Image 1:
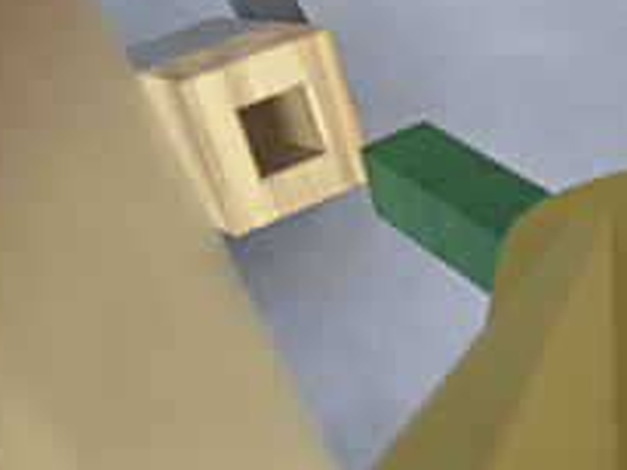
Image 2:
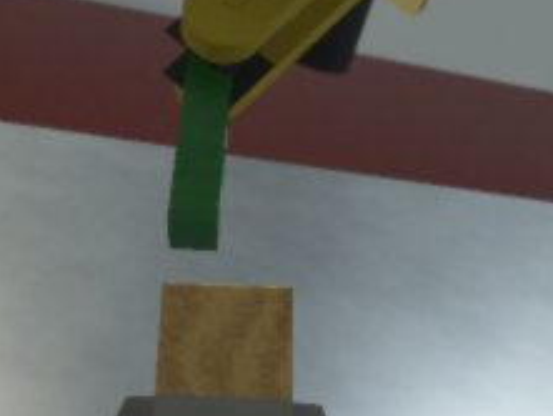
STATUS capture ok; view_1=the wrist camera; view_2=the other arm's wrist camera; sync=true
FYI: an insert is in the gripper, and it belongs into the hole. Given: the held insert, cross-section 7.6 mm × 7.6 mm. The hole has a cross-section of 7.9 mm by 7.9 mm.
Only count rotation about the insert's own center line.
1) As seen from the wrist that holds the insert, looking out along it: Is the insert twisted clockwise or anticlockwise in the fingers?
clockwise

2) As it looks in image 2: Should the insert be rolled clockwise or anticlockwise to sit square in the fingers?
clockwise

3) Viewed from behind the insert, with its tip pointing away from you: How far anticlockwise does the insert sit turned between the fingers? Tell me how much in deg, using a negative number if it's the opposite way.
-6

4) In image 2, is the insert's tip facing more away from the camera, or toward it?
toward

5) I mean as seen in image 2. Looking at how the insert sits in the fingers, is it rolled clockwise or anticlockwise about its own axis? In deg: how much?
6° anticlockwise
